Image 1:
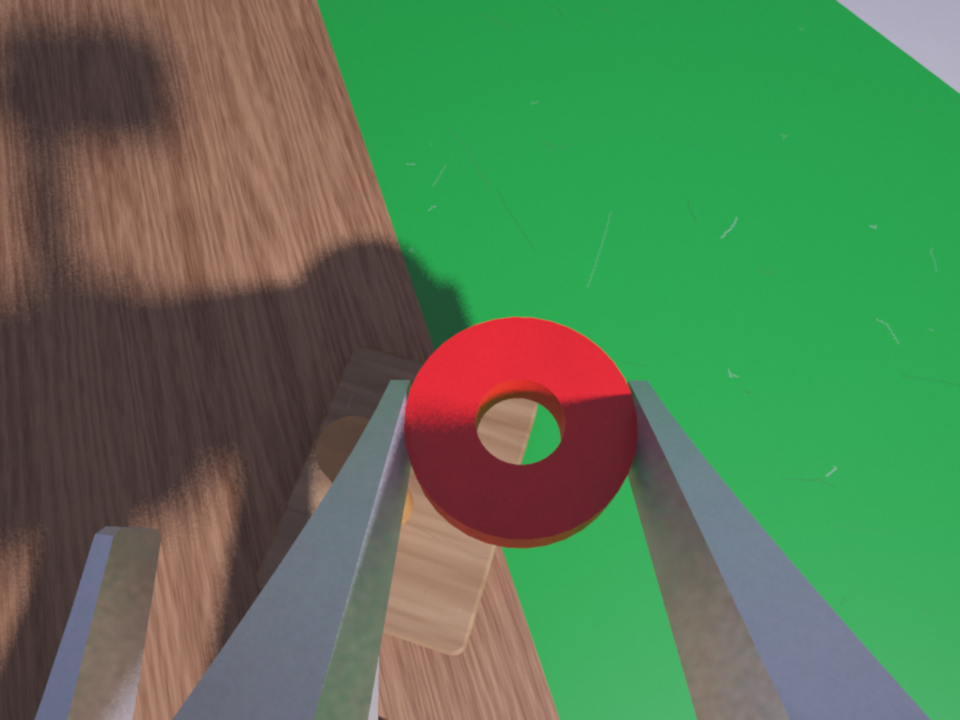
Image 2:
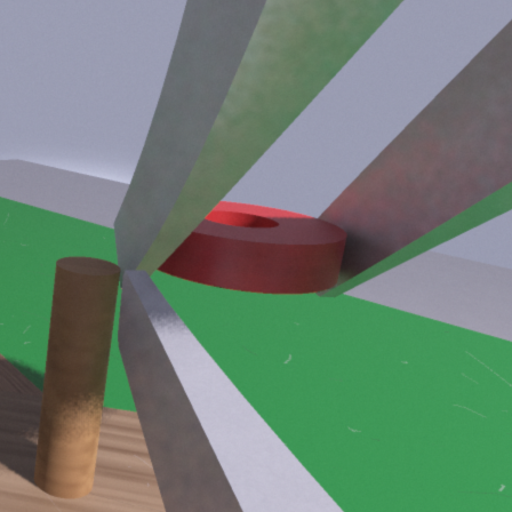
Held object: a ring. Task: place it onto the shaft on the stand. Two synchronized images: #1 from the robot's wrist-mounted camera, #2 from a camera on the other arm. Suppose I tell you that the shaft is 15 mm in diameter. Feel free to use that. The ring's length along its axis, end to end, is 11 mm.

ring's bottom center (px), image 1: (518, 437)
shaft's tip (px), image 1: (350, 449)
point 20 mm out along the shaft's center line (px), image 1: (330, 419)
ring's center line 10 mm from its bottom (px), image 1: (520, 422)
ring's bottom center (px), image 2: (231, 263)
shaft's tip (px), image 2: (88, 265)
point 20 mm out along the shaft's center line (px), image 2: (97, 181)
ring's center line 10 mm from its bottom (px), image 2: (238, 223)
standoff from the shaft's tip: 1.3 mm
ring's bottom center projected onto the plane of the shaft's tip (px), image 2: (230, 268)
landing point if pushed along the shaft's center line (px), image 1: (518, 439)

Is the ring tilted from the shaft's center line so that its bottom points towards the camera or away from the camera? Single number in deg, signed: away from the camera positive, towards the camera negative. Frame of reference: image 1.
-0.4
